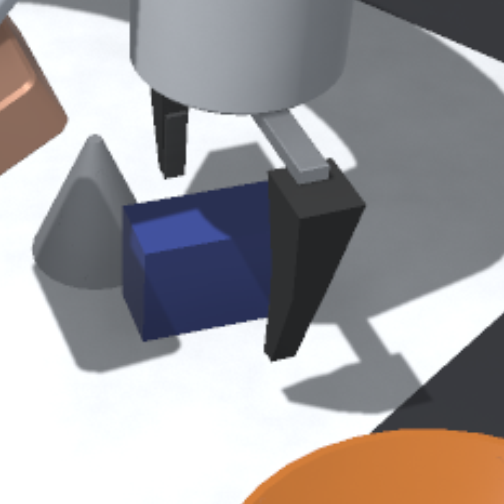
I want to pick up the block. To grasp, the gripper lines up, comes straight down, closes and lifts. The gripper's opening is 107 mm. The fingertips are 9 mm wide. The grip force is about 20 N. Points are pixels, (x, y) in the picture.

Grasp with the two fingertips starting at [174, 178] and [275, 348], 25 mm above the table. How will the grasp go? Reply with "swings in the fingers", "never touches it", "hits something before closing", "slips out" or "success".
success
